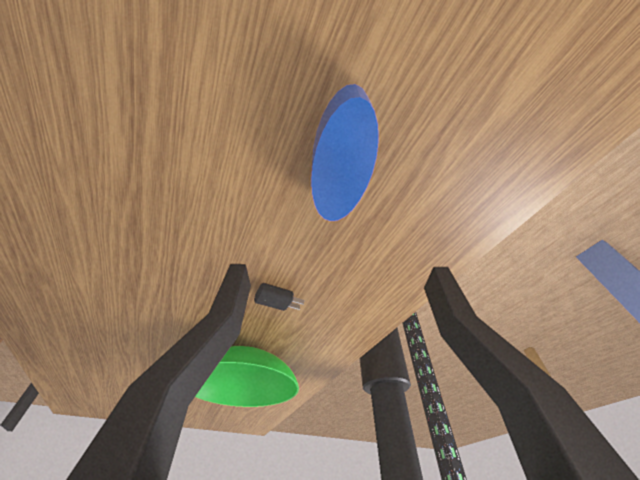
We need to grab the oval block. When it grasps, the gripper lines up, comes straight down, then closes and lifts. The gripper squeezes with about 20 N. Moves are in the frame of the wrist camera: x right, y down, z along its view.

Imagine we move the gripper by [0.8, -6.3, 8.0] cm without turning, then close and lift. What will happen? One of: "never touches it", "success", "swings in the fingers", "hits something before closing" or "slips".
never touches it

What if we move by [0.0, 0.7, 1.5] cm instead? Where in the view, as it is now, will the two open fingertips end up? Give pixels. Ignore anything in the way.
[257, 285] and [415, 287]

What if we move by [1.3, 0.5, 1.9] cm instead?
[285, 280] and [438, 282]

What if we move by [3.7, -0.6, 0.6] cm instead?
[335, 261] and [505, 263]

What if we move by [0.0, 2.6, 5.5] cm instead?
[272, 305] and [392, 306]
